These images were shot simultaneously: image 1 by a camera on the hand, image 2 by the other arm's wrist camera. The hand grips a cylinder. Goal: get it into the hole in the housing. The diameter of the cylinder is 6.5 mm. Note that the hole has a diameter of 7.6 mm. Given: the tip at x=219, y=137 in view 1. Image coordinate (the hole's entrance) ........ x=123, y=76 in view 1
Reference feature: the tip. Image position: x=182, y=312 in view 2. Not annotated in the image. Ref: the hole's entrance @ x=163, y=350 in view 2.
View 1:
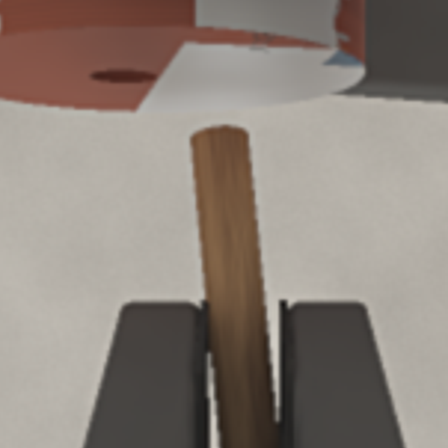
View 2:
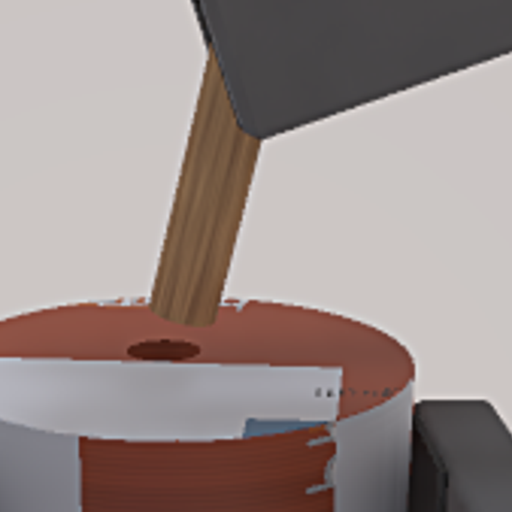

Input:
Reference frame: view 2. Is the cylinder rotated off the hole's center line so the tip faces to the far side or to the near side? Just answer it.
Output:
Far side

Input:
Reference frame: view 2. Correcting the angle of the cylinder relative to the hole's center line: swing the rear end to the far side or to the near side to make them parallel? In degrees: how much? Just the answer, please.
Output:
Far side, 5°

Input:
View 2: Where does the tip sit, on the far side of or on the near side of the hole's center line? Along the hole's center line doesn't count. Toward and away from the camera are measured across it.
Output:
Near side

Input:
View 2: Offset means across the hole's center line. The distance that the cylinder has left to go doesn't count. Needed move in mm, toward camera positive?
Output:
-11 mm

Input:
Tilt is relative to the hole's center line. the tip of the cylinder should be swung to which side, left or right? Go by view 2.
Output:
right
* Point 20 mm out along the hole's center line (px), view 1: x=123, y=256
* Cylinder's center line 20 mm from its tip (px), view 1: x=236, y=310
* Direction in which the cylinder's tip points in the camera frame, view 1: [-0.10, -0.97, 0.23]
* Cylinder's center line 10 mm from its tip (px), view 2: x=207, y=212
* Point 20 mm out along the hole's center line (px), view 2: x=161, y=153
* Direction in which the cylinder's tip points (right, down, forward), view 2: [-0.23, 0.87, 0.44]
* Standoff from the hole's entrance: 7 mm
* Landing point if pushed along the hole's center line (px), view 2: x=182, y=382
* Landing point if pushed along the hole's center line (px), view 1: x=219, y=74

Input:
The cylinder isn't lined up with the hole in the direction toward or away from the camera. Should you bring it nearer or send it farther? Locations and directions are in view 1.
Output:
Farther

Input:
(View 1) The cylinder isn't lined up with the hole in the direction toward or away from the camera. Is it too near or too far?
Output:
Too near

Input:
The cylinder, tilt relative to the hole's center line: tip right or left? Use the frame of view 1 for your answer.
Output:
Left

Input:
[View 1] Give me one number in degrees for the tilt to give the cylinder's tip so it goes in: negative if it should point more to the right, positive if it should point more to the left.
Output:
-5°

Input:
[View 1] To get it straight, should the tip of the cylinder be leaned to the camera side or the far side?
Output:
Lean it 14° to the camera side.
